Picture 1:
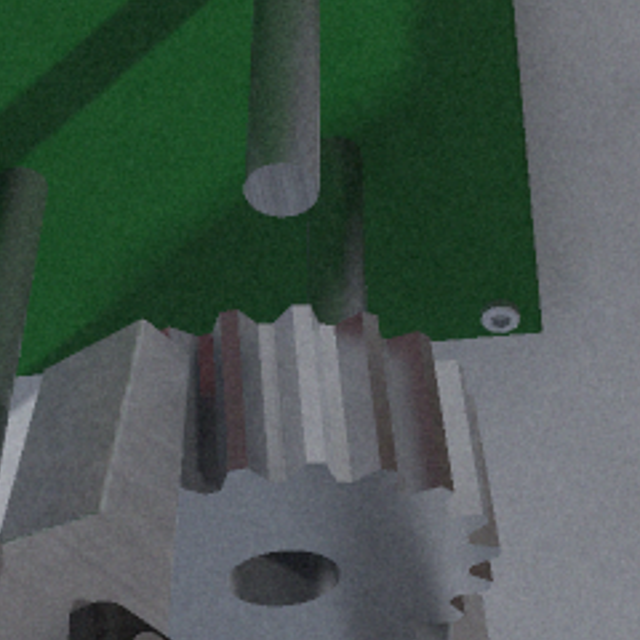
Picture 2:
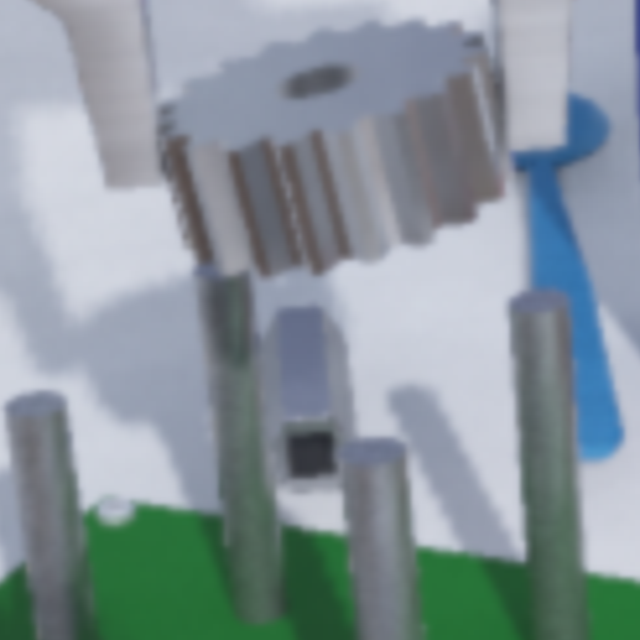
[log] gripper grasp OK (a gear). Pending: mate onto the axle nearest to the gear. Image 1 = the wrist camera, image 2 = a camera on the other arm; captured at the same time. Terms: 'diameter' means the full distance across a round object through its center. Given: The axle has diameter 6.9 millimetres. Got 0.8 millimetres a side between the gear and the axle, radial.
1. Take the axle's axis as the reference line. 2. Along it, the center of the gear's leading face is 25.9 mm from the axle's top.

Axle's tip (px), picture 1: (281, 190)
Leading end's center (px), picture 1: (271, 425)
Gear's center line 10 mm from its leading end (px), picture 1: (280, 542)
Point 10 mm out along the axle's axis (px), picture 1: (279, 272)
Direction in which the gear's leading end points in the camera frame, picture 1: [-0.08, -0.68, 0.73]
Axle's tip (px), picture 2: (372, 450)
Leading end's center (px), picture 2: (349, 206)
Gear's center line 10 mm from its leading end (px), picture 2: (325, 109)
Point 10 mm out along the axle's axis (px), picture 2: (364, 358)
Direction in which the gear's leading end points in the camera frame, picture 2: [0.25, 0.89, 0.39]
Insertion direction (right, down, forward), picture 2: [0.11, 0.91, 0.40]
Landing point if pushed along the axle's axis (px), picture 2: (372, 449)
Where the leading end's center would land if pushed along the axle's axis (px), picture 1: (278, 192)

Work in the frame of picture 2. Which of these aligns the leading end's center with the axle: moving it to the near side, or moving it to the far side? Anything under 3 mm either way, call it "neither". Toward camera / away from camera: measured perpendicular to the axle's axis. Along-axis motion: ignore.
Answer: neither

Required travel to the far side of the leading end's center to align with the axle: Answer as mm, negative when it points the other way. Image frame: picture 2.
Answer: -0.4

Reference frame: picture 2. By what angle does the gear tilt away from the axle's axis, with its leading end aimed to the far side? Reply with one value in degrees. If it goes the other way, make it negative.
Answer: 0

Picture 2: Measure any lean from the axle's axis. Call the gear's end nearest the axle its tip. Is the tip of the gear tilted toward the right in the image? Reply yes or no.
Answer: yes

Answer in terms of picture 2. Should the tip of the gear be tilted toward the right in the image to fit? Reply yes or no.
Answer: no
